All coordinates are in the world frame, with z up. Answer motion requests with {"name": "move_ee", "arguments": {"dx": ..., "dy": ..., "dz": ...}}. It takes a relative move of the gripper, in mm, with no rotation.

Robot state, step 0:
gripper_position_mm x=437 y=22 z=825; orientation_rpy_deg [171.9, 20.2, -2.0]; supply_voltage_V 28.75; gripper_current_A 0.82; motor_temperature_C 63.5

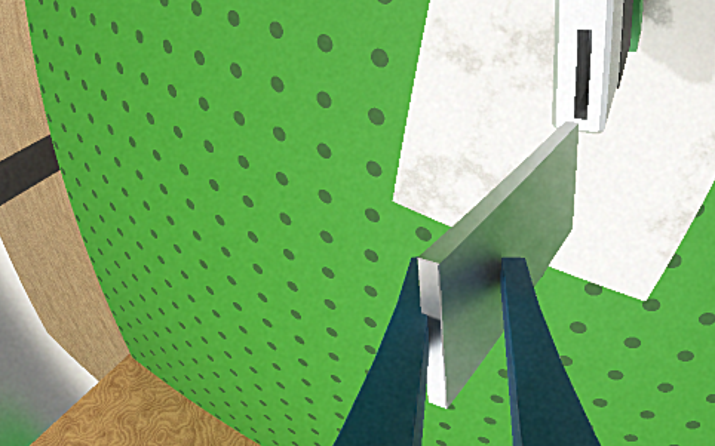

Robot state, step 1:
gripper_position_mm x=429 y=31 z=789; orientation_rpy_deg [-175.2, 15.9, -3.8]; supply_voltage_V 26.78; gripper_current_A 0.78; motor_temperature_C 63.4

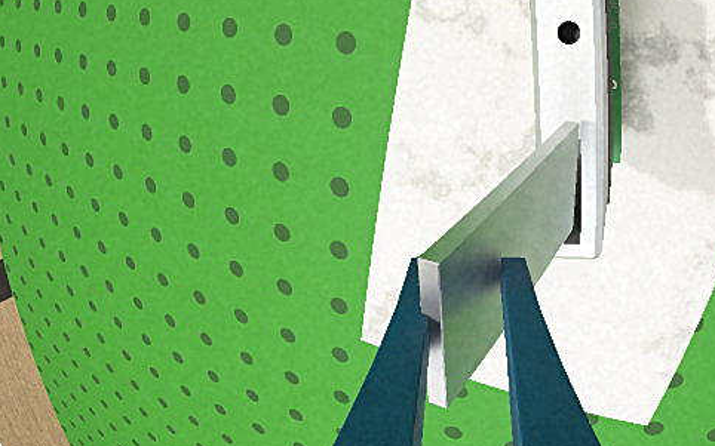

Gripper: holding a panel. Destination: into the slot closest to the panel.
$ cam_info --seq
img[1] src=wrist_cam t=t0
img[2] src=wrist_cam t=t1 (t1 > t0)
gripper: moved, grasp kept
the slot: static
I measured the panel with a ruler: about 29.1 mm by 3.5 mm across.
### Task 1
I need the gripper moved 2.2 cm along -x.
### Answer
{"name": "move_ee", "arguments": {"dx": -22, "dy": 0, "dz": 0}}
